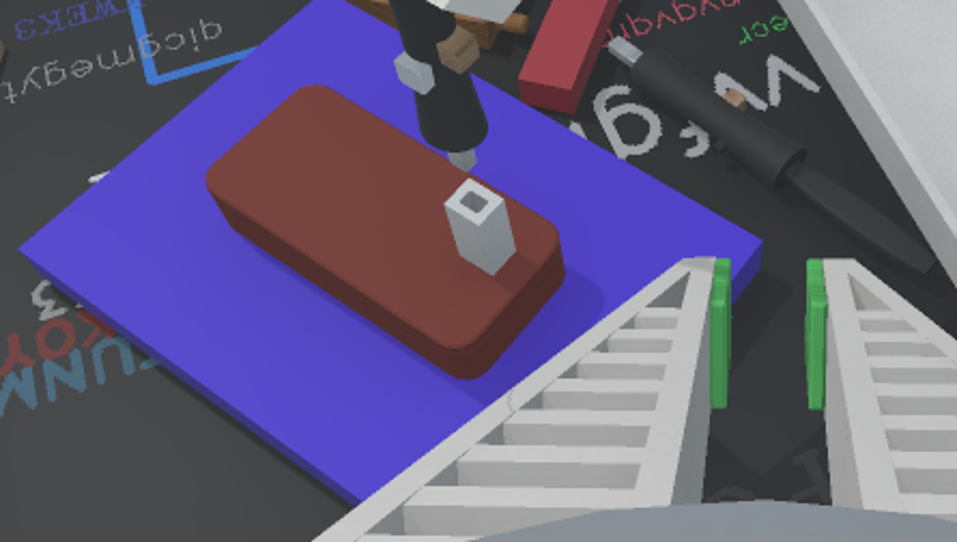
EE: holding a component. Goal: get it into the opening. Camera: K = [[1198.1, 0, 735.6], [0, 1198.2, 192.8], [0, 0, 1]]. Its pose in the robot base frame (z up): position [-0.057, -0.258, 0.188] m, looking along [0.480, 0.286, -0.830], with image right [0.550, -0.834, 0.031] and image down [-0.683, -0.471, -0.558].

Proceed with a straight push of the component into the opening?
Yes. It's lined up and straight, so slide it straight in.
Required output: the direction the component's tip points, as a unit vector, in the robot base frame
[0.00, 0.01, -1.00]
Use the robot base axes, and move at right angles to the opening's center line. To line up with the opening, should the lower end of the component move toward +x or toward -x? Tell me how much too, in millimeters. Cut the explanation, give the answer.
0.1 mm -x
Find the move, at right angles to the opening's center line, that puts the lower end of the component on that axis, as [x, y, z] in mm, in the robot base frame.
[-0.1, -0.1, 0.0]
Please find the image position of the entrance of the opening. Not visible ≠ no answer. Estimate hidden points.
[473, 201]
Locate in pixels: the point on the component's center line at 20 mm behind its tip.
[443, 88]
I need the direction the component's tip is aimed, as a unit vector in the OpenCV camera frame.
[-0.04, 0.55, 0.83]
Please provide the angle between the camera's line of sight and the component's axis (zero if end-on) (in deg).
36
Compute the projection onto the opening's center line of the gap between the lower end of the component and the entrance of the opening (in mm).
11.9
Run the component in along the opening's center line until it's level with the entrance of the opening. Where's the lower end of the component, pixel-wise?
[473, 200]
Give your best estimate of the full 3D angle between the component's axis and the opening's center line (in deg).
0
